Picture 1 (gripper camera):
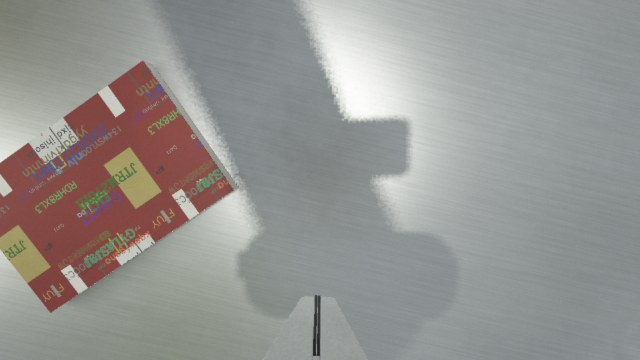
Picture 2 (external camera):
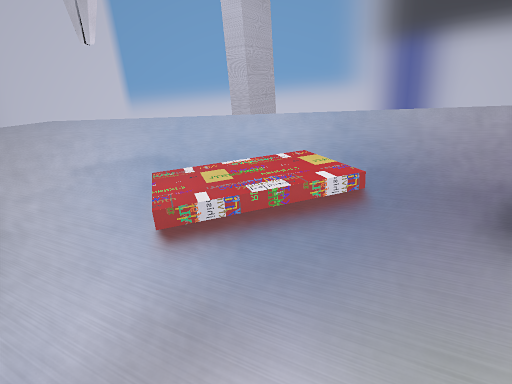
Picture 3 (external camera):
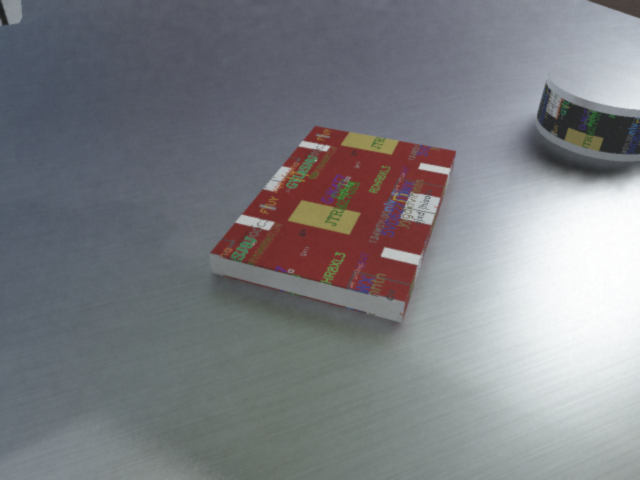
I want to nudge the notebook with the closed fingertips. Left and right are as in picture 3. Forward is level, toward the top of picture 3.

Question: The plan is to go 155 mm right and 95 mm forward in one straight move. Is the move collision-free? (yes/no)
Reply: yes
